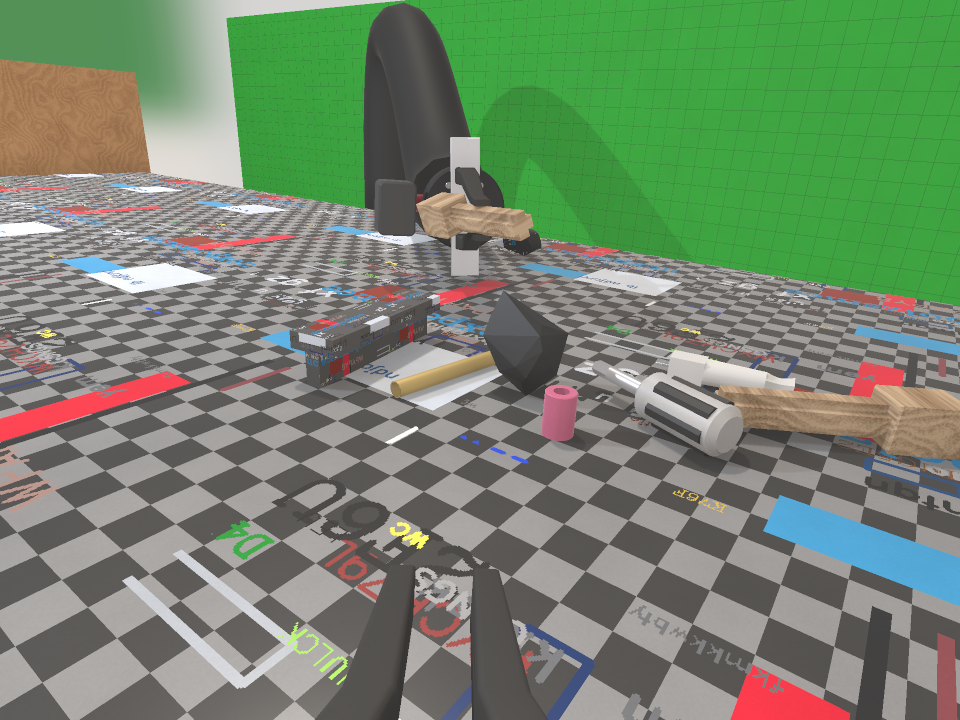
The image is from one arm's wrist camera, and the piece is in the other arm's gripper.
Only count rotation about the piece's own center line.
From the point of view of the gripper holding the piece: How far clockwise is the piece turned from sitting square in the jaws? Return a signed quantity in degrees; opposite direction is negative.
+20
